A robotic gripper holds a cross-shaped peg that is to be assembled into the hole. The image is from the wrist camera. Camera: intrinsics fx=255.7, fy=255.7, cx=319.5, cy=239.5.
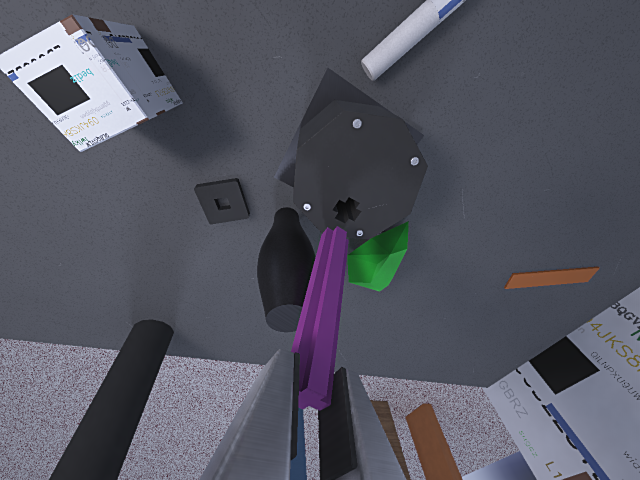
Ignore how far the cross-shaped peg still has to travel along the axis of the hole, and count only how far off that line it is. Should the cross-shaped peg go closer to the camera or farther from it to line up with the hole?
Closer
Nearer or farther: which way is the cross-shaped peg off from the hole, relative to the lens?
Farther
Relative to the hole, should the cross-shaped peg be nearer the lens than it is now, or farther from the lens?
Nearer
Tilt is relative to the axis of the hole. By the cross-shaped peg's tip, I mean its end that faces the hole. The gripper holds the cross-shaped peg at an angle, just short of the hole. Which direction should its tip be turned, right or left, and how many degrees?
Left, 11 degrees
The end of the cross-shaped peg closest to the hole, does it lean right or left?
It leans right.
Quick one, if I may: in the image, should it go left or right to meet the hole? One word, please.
right
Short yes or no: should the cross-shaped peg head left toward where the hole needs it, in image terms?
No
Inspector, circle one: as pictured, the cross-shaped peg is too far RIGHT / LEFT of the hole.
Left
